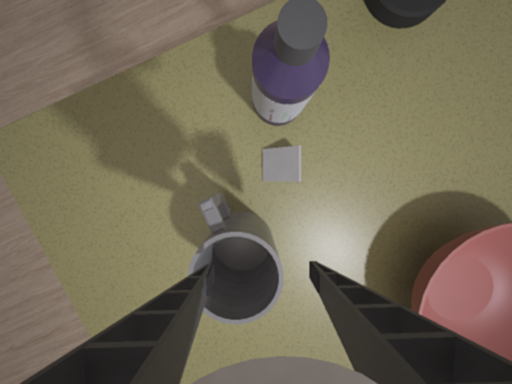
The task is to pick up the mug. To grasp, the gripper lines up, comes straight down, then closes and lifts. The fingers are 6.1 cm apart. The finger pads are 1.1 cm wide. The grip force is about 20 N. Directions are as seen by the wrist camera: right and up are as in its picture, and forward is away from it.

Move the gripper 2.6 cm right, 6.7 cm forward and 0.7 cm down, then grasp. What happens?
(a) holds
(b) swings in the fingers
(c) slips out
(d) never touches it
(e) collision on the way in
a

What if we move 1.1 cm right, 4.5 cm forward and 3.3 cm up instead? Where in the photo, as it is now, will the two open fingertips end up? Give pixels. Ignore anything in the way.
(237, 213) and (307, 211)

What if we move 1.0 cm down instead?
(214, 287) and (308, 285)

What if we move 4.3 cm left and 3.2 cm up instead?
(147, 222) and (241, 220)

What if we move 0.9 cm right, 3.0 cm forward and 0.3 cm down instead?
(233, 260) and (310, 258)

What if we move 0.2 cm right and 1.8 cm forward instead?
(222, 262) and (305, 259)

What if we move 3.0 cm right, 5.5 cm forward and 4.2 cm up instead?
(259, 202) and (326, 200)

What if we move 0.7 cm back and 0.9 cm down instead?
(212, 291) and (311, 288)

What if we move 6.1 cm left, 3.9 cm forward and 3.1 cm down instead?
(150, 290) and (223, 288)
